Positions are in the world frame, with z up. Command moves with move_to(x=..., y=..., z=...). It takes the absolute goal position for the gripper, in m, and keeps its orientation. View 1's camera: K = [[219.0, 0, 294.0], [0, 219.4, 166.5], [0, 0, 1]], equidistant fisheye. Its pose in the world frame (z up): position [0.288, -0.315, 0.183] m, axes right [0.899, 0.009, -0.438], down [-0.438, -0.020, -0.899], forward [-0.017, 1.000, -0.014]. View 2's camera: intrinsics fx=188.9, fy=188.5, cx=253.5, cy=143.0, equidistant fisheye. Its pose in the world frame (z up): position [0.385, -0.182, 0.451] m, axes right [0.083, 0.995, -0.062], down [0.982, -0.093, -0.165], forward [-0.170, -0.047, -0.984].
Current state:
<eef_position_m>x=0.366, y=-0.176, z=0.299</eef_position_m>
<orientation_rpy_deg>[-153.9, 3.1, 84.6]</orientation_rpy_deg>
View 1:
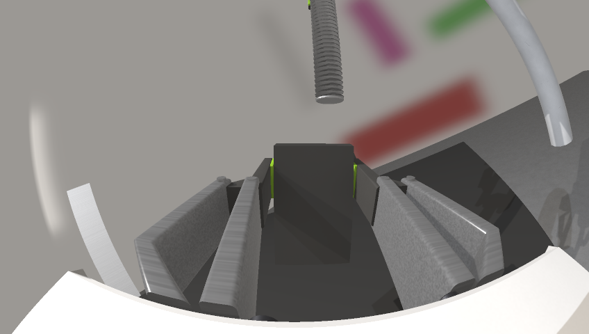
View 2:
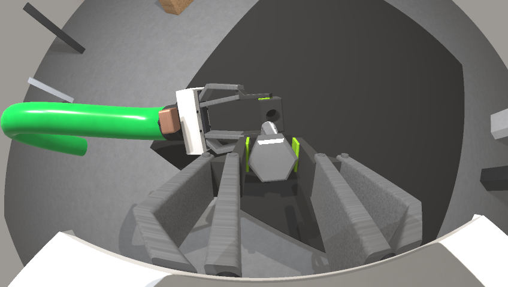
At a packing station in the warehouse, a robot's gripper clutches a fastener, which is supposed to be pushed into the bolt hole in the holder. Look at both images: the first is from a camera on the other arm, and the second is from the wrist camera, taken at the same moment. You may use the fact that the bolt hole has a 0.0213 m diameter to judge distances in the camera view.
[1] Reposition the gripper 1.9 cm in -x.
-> move_to(x=0.347, y=-0.176, z=0.299)
